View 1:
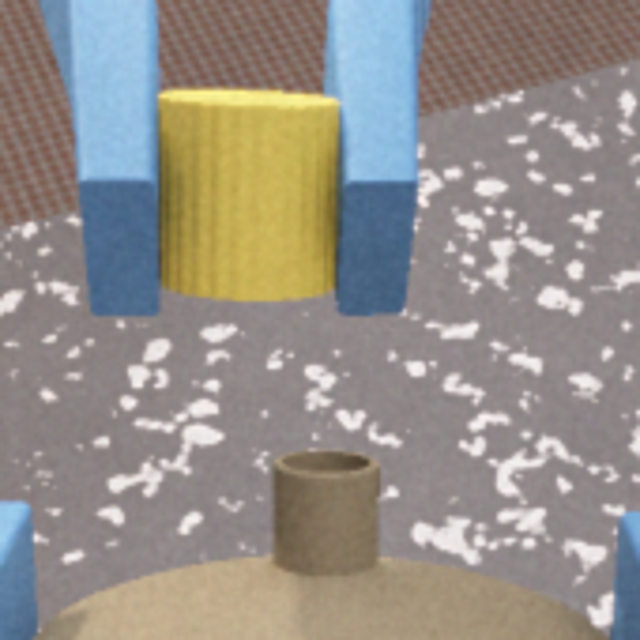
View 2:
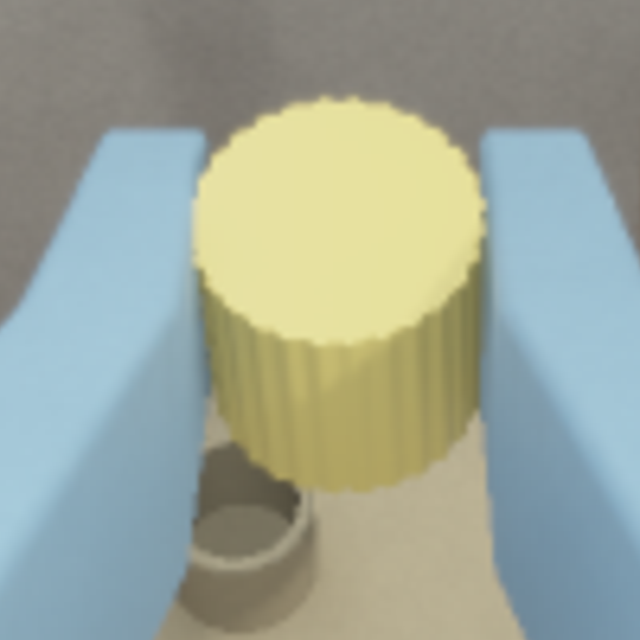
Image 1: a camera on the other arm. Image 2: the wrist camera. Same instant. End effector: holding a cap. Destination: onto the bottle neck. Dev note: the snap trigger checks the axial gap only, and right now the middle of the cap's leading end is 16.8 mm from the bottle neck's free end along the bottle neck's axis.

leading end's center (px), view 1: [245, 283]
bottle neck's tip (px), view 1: [326, 461]
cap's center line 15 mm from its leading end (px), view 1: [249, 116]
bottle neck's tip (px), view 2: [235, 500]
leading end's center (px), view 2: [348, 374]
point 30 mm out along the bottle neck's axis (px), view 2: [208, 263]
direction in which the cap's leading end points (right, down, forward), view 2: [0.03, 0.58, 0.81]
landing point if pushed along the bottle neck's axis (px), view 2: [353, 498]
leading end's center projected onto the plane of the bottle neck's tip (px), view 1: [245, 462]
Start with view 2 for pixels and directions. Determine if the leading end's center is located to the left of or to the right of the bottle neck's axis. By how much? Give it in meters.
right, 0.0076 m
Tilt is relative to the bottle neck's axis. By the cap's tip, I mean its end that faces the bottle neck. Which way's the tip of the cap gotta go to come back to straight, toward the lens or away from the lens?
Away
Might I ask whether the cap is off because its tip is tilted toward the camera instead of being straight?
Yes
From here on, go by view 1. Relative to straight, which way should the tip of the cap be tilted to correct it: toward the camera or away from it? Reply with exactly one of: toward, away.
toward
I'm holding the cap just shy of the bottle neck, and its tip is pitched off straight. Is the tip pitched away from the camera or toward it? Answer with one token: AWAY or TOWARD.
AWAY
